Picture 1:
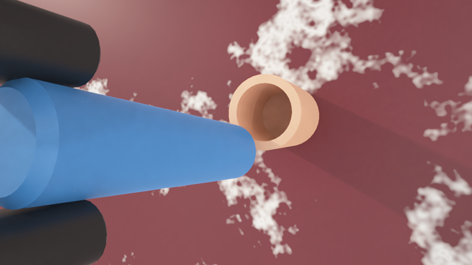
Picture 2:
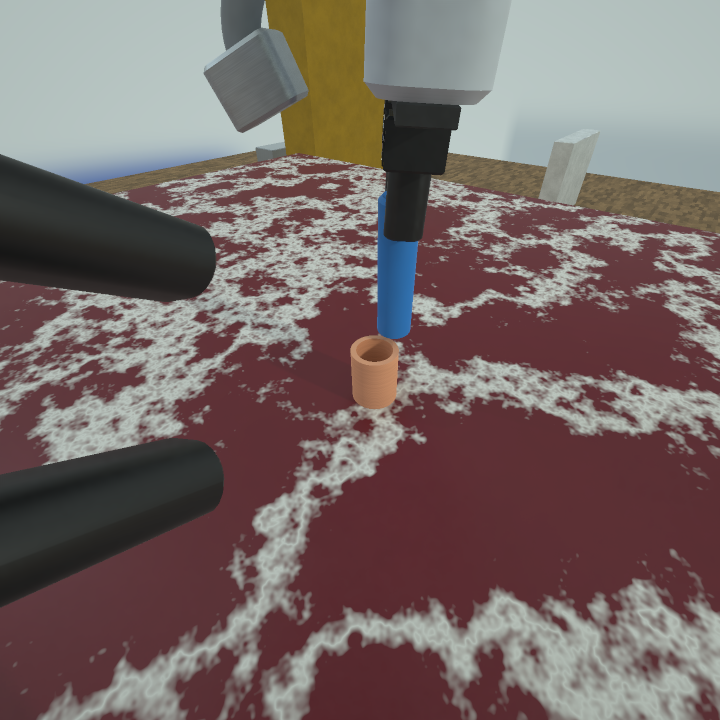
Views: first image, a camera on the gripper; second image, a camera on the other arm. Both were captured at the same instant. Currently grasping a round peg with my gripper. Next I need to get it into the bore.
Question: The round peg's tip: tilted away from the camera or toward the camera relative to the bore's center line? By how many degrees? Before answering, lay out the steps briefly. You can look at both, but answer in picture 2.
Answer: Tip at (393, 330)
50 mm back along its center line: (397, 258)
If it were straight, that would be at (396, 255)
The difference has a component of 3.1 px toward the camera
At about 0.8 px/mm, that's 3.1 / 0.8 = 3.9 mm
Its back end leans asin(3.9 / 50) = 4° that way, so its tip points away from the camera
Answer: 4 deg away
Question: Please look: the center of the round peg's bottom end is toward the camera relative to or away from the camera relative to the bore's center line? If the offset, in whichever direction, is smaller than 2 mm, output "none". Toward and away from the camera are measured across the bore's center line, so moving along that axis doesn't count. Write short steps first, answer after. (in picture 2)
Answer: Picture 2: tip at (393, 330), bore at (374, 349)
Picture 1: tip at (232, 151), bore at (263, 112)
Let g be the gap along the axis, d the offset away from picture 2's camera, and s the offset to the right in picture 2
s ≈ 11.4 mm
In picture 2 it looks 12.2 mm out along the axis: 0.78 g + 0.63 d - 0.02 s = 12.2
In picture 1 it looks 16.8 mm across the axis (down is positive): 0.98 d + 0.2 s = 16.8
Solving: g = 4.0 mm, d = 14.8 mm
Answer: Away
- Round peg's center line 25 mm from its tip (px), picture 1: (199, 150)
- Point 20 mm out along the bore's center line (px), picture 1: (242, 109)
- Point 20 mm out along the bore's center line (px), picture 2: (374, 322)
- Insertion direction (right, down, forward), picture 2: [0.01, 0.77, 0.64]
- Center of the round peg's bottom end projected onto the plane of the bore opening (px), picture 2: (393, 335)
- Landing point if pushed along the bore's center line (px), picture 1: (237, 150)
